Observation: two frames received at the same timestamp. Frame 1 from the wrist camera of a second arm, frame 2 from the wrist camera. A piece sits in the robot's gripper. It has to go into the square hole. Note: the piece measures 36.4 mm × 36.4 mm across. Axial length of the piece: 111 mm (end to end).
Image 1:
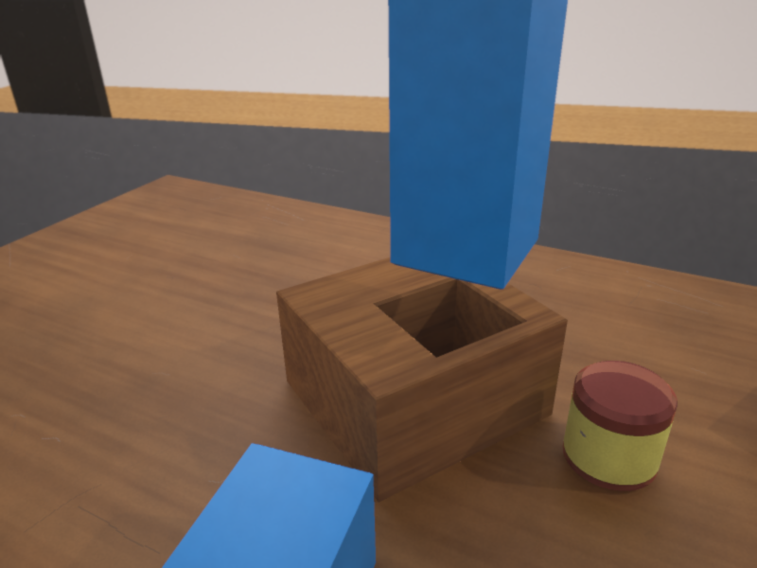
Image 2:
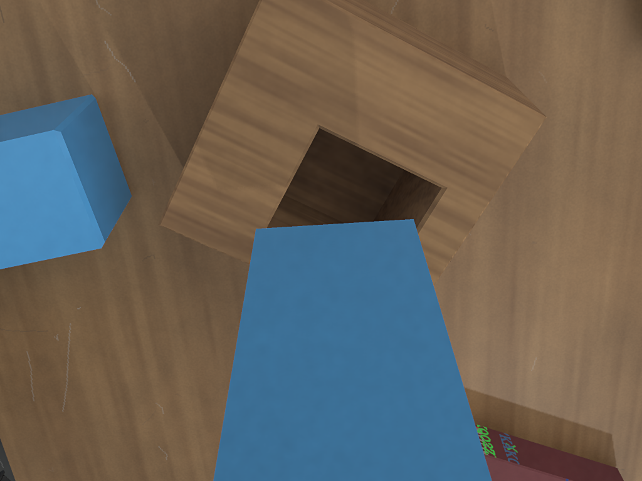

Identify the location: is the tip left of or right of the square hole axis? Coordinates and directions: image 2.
left

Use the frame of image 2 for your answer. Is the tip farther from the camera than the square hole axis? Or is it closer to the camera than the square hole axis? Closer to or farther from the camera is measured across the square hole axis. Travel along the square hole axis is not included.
farther

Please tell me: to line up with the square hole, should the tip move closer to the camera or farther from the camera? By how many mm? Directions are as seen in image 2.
closer, 6.8 mm

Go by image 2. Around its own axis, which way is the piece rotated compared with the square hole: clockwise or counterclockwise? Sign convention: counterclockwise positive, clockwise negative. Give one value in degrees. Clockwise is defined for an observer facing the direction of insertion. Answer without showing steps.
31

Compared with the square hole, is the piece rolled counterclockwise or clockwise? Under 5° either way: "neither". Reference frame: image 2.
counterclockwise
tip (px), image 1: (466, 253)
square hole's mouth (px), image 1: (448, 311)
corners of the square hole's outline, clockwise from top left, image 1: (376, 303), (457, 276), (523, 320), (436, 355)
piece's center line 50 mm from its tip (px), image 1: (476, 95)
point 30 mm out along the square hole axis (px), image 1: (451, 235)
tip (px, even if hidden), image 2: (338, 289)
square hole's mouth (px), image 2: (349, 216)
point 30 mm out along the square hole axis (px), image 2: (354, 270)
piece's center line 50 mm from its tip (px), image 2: (347, 430)
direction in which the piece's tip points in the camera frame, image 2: [-0.01, -0.45, 0.90]
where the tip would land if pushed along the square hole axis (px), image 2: (335, 240)
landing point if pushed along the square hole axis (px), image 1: (462, 322)
